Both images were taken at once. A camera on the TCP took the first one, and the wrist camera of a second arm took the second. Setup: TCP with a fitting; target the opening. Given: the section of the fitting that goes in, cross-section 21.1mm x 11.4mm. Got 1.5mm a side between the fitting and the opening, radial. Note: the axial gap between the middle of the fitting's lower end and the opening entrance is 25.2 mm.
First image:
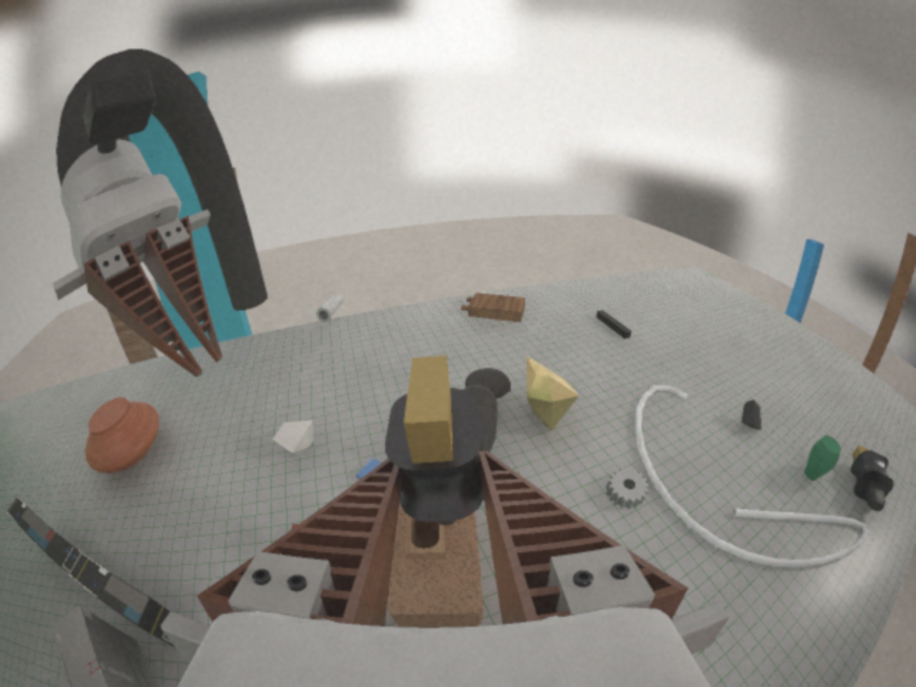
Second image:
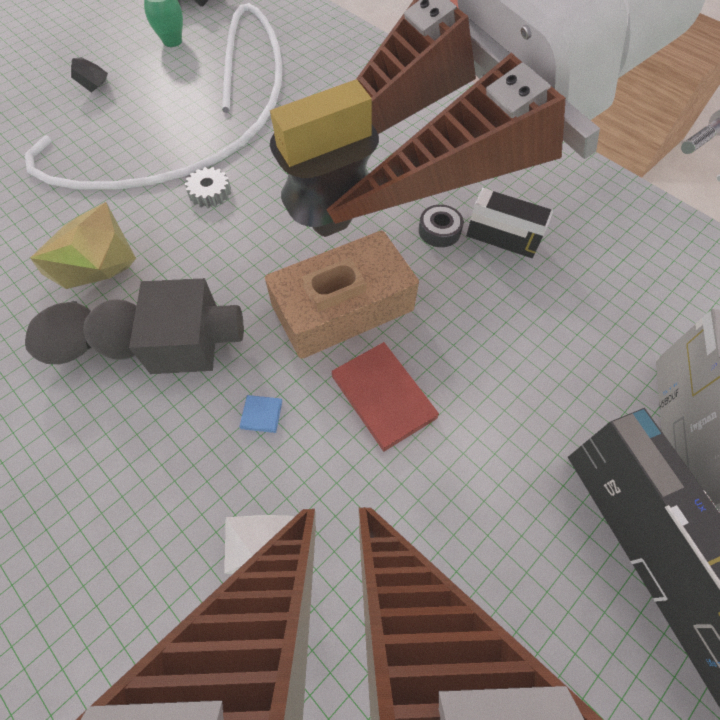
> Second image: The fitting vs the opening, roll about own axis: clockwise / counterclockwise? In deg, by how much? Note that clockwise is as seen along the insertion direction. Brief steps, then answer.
Across its tip, its midline runs from x=318, y=232 to x=347, y=220
Matched to the opening, that would run from x=318, y=232 to x=347, y=220
So it's rolled about 0°
Answer: 0 degrees

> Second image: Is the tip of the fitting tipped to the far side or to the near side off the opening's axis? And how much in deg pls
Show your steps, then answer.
Tip at x=332, y=226
50 mm back along its center line: x=324, y=143
If it were straight, that would be at x=327, y=138
The difference has a component of 4.9 px to the near side
At about 1.64 px/mm, that's 4.9 / 1.64 = 3.0 mm
Its top leans asin(3.0 / 50) = 3° that way, so its tip points to the far side
Answer: Far side, 3 degrees

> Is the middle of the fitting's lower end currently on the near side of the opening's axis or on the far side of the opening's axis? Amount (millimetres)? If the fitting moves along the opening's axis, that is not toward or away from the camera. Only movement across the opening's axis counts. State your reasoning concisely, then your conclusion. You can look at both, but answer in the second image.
The second image: tip at x=332, y=226, opening at x=333, y=279
The first image: tip at x=446, y=510, opening at x=425, y=527
Let g be the gap along the axis, d the offset away from the second image's camera, and s the offset to the right in the second image
s ≈ 1.1 mm
In the second image it looks 25.9 mm out along the axis: 0.62 g + 0.79 d = 25.9
In the first image it looks 6.0 mm out along the axis: 0.51 g - 0.46 d - 0.72 s = 6.0
Solving: g = 25.1 mm, d = 13.1 mm
Answer: Far side, 13.1 mm

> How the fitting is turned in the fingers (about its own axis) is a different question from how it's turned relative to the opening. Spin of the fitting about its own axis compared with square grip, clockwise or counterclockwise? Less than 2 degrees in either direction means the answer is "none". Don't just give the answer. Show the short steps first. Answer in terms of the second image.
Across its tip, its midline runs from x=318, y=232 to x=347, y=220
Square in the fingers, that would run from x=318, y=232 to x=347, y=220
So it's rolled about 0°
Answer: none
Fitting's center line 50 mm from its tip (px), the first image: x=433, y=426
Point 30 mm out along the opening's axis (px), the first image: x=419, y=494
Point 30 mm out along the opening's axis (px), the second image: x=331, y=240
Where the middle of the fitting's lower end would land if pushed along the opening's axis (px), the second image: x=334, y=260
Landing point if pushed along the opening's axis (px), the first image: x=448, y=537
